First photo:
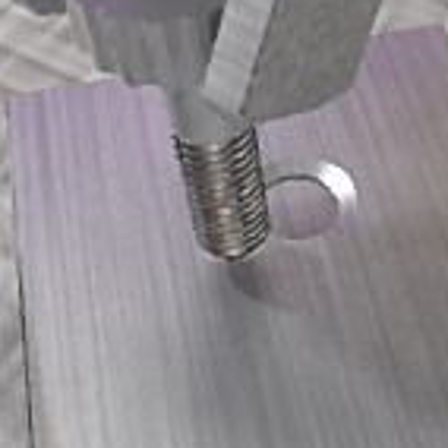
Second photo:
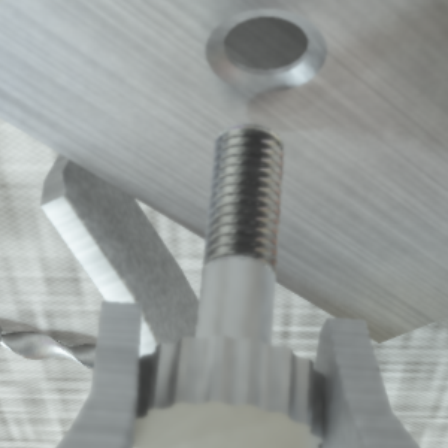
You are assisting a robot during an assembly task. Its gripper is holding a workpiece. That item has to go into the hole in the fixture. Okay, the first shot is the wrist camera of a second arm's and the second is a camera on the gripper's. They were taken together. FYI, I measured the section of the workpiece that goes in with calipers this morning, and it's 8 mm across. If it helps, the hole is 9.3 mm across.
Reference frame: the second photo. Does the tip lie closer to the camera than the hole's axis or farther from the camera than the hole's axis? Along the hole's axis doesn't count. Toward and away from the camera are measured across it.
Farther
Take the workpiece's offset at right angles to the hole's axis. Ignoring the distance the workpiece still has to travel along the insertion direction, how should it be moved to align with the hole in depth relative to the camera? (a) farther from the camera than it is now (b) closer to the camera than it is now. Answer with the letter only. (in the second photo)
b
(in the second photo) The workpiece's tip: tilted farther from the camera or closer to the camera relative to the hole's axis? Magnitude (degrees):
1 deg closer
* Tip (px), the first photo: (233, 233)
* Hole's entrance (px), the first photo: (297, 201)
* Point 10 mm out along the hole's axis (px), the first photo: (295, 140)
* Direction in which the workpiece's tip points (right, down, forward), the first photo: [0.08, 0.63, 0.77]
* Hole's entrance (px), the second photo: (266, 52)
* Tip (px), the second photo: (249, 143)
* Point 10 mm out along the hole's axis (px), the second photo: (265, 125)
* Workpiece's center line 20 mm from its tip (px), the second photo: (237, 296)
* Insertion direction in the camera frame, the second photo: [0.03, -0.85, 0.53]
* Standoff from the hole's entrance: 0.5 cm
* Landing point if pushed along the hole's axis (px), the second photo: (250, 112)
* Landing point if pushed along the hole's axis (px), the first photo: (236, 259)
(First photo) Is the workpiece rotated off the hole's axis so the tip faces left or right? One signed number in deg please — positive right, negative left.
3
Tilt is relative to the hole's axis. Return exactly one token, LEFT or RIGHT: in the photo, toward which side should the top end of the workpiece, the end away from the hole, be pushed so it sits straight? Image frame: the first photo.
RIGHT
